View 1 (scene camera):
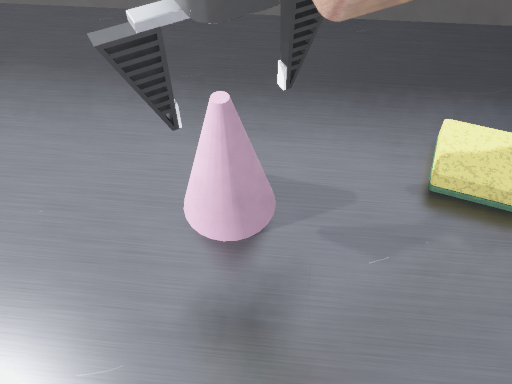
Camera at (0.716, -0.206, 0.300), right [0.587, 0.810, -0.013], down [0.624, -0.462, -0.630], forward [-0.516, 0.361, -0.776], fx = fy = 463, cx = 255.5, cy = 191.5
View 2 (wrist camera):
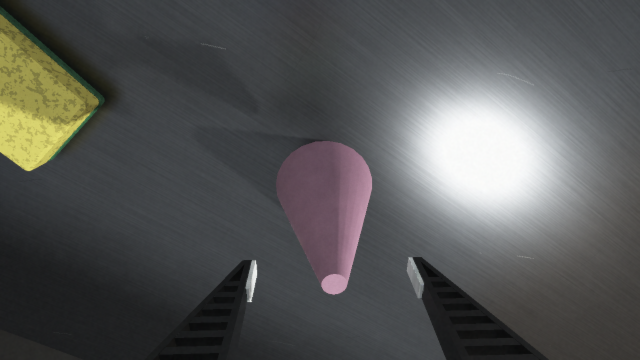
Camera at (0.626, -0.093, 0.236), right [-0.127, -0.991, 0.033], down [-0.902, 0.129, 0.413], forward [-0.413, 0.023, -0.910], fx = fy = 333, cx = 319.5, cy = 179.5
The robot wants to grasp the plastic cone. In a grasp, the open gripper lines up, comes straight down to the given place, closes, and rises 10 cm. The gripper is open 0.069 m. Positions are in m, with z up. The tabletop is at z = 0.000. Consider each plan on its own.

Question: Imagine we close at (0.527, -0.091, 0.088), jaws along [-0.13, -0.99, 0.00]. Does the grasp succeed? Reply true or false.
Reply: false

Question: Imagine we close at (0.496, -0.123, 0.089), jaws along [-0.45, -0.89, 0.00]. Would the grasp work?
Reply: No.

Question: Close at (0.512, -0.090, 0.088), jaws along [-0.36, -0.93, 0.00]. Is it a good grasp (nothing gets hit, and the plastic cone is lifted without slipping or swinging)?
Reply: Yes.

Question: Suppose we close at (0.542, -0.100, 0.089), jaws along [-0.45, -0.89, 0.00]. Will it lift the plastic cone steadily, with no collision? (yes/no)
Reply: no

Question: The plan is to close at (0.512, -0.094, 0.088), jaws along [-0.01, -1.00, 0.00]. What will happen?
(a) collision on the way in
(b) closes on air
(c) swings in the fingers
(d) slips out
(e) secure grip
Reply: e

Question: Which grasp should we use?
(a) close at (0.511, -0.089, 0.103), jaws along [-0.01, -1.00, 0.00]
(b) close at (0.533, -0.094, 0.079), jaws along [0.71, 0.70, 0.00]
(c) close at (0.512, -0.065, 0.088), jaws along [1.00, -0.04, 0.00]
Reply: (a)

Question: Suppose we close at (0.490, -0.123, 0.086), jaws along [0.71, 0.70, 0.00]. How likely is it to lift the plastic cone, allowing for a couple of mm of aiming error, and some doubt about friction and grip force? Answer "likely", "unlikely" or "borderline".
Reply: unlikely
